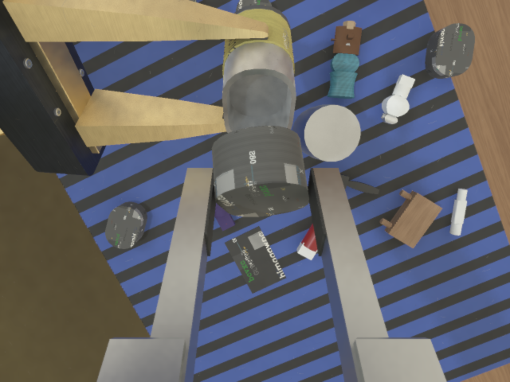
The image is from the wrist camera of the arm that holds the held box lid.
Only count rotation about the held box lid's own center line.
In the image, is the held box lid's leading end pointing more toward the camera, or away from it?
Away

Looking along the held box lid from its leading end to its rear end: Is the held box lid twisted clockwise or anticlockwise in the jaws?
Clockwise

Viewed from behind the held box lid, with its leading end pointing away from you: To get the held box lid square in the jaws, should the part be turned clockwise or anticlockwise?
Clockwise

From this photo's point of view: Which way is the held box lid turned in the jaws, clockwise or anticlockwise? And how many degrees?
11° anticlockwise
